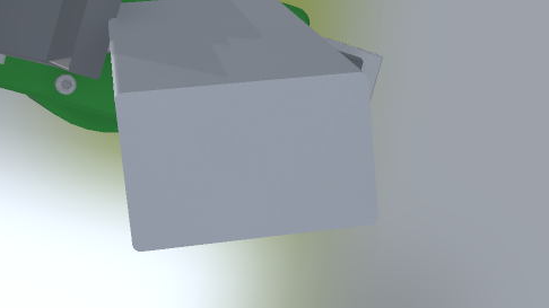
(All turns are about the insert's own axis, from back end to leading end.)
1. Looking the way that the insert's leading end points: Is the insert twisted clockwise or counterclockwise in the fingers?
Clockwise
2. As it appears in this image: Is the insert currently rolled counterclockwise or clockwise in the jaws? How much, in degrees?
Counterclockwise, 23 deg
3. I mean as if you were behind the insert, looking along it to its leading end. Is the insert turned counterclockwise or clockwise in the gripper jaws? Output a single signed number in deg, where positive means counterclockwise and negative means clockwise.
-23
